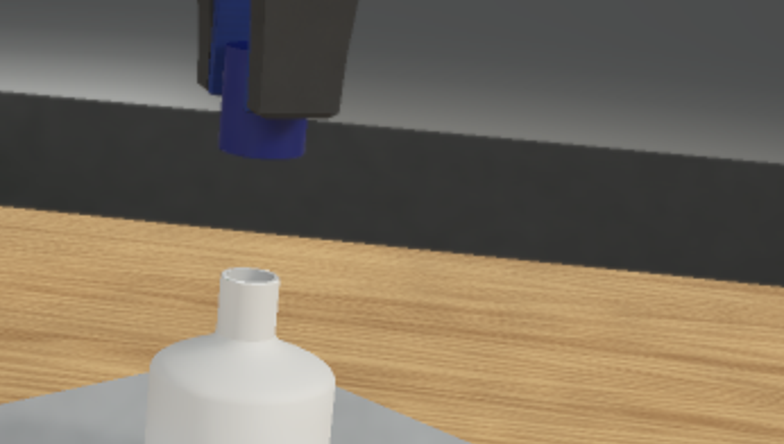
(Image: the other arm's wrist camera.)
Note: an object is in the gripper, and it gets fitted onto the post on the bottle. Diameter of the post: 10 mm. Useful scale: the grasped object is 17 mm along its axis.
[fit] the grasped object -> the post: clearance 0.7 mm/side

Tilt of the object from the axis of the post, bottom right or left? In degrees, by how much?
0°
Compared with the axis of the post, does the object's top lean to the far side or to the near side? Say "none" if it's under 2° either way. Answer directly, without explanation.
none
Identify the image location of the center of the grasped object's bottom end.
[261, 151]
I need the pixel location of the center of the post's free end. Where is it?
[250, 275]
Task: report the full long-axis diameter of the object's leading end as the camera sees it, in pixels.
86 px
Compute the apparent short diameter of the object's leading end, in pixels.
16 px
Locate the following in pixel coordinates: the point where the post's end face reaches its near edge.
[249, 283]
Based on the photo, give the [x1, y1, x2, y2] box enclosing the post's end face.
[220, 267, 279, 283]
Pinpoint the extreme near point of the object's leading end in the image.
[260, 159]
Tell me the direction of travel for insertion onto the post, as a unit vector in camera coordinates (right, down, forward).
[-0.07, 0.97, 0.24]
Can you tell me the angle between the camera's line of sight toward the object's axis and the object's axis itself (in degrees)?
79°
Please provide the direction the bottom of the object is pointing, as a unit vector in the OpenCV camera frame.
[-0.07, 0.97, 0.24]
